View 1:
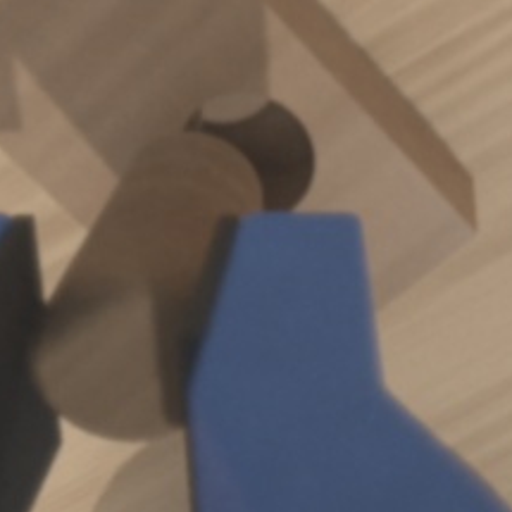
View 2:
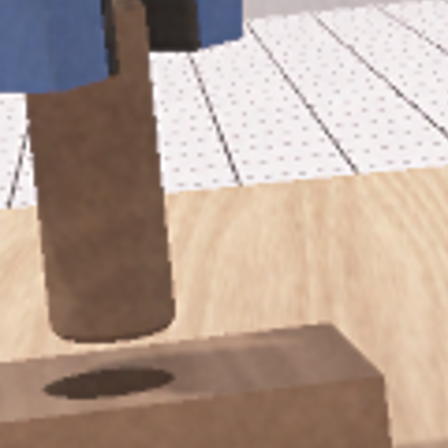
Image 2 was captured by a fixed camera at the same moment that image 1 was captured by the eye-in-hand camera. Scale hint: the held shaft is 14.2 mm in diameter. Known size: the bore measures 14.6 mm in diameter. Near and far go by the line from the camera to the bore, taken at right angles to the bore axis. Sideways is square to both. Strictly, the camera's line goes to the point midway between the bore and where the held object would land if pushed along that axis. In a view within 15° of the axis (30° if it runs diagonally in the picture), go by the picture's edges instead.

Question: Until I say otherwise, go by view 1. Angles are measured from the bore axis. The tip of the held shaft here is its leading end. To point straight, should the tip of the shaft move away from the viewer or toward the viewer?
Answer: toward
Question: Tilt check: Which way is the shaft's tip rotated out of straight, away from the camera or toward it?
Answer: The tip is rotated 2° away from the camera.
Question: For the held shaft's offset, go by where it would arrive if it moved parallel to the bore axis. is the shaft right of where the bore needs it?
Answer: no
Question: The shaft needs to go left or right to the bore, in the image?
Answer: Right
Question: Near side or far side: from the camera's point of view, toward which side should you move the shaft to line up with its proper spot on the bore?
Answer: Near side
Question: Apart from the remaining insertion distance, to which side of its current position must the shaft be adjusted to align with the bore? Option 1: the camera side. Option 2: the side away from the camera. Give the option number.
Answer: 1
